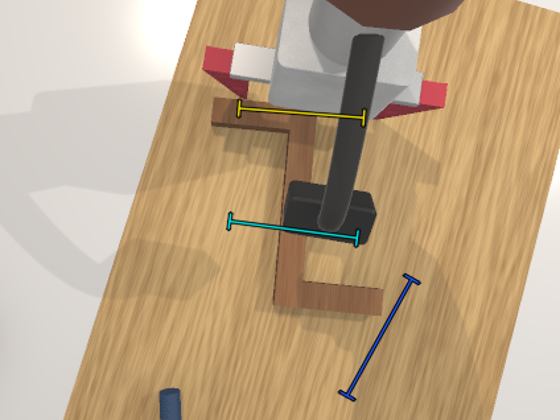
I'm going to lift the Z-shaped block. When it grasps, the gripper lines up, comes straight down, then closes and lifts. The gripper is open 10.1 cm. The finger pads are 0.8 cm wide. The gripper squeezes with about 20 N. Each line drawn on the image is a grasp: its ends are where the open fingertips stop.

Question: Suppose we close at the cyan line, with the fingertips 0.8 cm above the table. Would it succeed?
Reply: Yes
